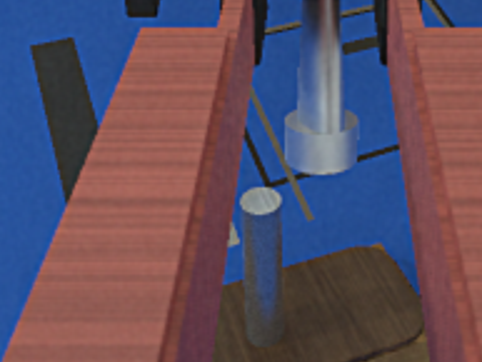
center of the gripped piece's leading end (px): (321, 158)
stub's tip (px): (260, 200)
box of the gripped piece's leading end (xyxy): [285, 143, 357, 175]
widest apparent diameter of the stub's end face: 41 px
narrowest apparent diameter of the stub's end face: 27 px
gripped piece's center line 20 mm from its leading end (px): (321, 71)
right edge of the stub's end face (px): (281, 199)
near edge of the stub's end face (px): (260, 214)
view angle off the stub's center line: 50.5°
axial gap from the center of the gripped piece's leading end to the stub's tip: 11.3 mm
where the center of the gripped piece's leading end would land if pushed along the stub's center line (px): (321, 200)
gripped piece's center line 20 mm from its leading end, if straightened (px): (321, 80)
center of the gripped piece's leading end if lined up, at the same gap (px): (259, 158)

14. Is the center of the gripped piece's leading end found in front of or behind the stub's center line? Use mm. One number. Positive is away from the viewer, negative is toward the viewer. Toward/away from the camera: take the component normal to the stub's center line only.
-0.7

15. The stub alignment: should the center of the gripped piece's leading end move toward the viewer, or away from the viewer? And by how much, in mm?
0.7 mm away

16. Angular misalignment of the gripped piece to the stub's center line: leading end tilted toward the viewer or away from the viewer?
toward
